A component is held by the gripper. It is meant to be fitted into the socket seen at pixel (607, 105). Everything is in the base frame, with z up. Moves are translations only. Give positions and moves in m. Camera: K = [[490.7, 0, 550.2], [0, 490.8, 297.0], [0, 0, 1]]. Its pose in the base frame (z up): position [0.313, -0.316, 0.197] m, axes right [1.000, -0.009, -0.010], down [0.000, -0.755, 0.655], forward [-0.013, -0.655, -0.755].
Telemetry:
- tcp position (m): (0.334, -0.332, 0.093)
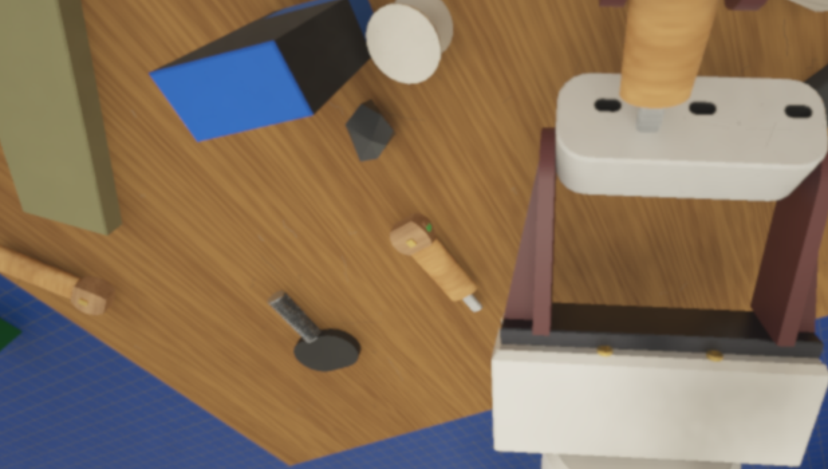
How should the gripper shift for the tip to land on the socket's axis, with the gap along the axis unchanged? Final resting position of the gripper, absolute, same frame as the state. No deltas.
(0.324, -0.328, 0.087)
